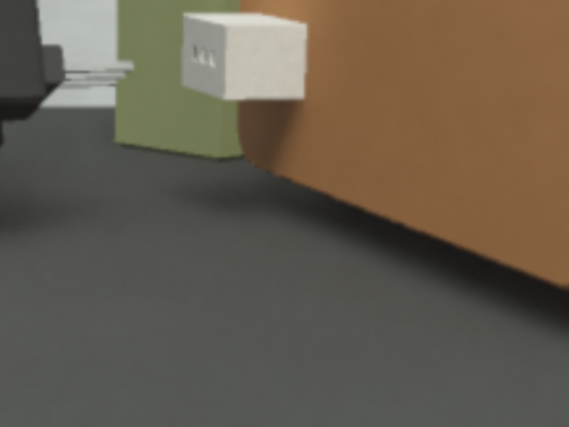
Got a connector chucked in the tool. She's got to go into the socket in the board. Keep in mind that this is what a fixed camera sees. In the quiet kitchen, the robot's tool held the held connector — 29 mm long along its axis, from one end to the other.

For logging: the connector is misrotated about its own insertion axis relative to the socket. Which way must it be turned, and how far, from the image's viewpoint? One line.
clockwise 22 degrees

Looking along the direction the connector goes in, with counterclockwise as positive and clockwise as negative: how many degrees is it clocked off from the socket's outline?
22°

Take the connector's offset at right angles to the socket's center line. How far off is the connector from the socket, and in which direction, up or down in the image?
1.6 mm down

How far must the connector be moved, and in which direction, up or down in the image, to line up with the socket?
1.6 mm up

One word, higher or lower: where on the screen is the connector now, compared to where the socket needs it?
lower
